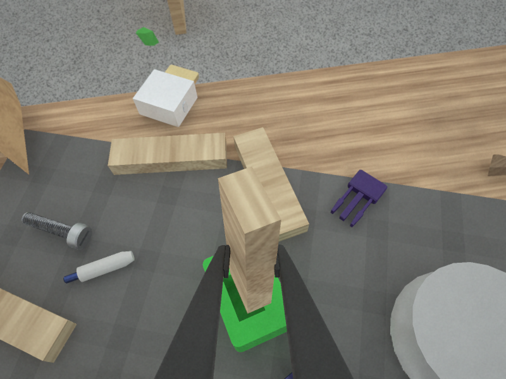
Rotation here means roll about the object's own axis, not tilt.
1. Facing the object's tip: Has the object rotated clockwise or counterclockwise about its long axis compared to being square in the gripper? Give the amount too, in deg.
Clockwise, 23°
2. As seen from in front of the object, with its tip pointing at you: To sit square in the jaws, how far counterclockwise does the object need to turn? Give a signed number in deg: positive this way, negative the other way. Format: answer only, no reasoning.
23
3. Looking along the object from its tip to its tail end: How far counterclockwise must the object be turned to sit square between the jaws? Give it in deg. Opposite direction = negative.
23
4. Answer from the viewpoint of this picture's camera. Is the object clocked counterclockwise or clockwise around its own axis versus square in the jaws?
Counterclockwise
